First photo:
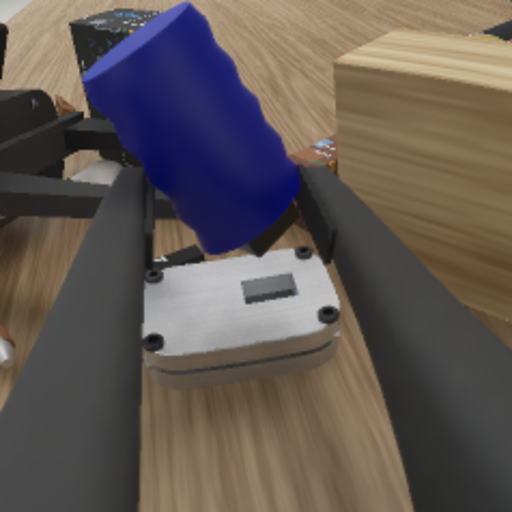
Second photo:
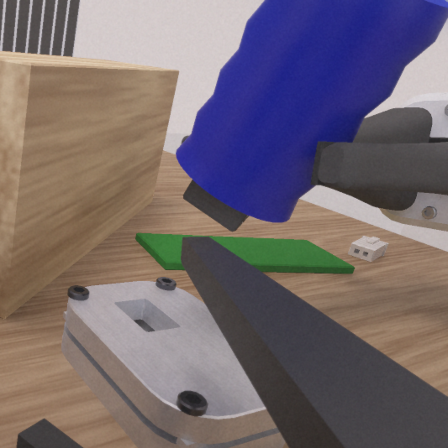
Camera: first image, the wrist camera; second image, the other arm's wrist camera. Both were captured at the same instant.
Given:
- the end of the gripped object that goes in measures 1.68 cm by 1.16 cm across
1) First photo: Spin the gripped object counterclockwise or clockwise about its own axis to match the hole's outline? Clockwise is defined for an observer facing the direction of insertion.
Clockwise
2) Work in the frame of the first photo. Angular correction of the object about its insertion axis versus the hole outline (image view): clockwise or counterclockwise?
clockwise
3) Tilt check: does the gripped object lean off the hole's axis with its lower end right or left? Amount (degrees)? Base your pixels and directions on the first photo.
Right, 23.6°
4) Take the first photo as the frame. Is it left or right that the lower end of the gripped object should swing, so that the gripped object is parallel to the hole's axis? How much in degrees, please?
Left, 23.6°
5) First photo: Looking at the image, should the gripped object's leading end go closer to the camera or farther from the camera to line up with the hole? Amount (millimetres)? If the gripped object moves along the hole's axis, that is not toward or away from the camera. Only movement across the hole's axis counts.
Farther, 14.7 mm
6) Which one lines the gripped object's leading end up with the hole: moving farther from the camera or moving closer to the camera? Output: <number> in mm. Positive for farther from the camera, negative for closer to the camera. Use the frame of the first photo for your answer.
14.7
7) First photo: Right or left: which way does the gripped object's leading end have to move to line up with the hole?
Left
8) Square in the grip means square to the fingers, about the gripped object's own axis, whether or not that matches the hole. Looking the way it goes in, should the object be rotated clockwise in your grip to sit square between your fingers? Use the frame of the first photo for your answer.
Yes
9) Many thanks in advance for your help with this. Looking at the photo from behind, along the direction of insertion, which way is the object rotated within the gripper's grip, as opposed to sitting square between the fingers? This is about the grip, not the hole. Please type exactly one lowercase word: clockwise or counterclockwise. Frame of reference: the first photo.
counterclockwise
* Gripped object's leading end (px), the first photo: (268, 232)
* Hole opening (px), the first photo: (269, 288)
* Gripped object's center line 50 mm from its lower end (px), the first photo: (164, 80)
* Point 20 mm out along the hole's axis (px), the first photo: (265, 237)
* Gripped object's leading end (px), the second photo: (214, 207)
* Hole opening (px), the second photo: (146, 314)
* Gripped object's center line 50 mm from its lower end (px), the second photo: (334, 28)
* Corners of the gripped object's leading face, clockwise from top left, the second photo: (182, 198), (198, 184), (246, 216), (232, 232)
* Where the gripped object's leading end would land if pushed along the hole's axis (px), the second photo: (188, 310)
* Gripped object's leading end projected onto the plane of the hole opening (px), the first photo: (275, 319)
